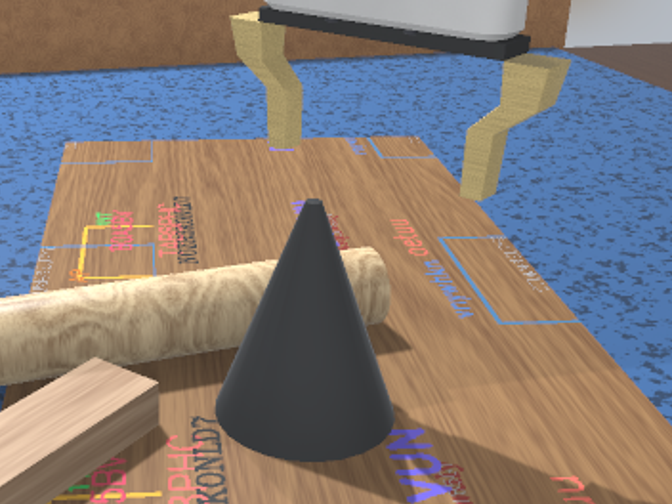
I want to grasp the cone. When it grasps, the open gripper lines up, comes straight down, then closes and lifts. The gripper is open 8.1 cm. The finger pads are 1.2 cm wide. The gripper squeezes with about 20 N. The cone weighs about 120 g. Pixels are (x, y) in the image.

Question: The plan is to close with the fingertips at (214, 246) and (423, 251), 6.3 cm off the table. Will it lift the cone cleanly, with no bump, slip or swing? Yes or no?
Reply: No
